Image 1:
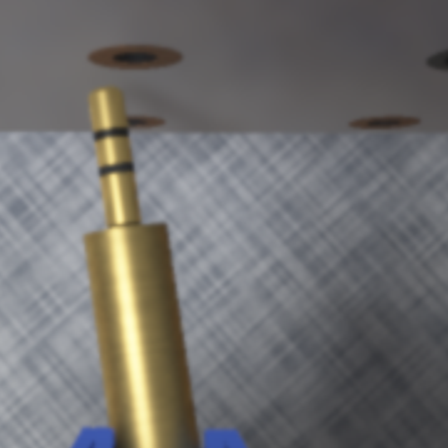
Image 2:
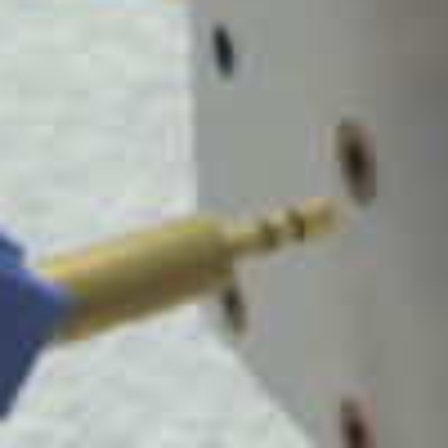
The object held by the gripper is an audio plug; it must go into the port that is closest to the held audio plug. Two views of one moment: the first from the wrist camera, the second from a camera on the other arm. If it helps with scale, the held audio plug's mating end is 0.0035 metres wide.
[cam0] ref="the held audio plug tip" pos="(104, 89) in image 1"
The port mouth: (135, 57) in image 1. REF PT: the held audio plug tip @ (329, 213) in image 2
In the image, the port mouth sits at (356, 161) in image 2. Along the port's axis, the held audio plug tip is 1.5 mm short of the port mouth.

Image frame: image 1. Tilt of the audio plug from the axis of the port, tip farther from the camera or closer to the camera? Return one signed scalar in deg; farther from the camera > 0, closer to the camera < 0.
0

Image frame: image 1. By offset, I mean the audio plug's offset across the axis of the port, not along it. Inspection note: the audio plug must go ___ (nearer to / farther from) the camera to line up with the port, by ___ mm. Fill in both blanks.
Nearer to, 6.8 mm

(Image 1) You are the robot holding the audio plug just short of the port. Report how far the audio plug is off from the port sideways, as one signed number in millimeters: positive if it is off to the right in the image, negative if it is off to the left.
-2.9 mm

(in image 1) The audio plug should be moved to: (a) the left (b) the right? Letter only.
b

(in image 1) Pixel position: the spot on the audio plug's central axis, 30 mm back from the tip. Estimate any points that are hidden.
(148, 396)

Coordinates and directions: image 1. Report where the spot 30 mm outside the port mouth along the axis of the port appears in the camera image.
(134, 391)

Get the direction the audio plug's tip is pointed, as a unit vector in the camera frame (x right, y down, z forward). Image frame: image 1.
[-0.14, -0.98, 0.13]

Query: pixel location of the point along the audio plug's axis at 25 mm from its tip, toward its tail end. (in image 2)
(112, 284)

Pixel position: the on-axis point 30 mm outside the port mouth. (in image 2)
(68, 224)

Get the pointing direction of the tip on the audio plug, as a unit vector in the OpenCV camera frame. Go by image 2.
[0.87, -0.23, 0.43]

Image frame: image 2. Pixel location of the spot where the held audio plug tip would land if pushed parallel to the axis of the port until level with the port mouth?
(342, 210)

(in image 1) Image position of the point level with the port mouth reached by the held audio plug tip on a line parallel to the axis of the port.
(104, 75)
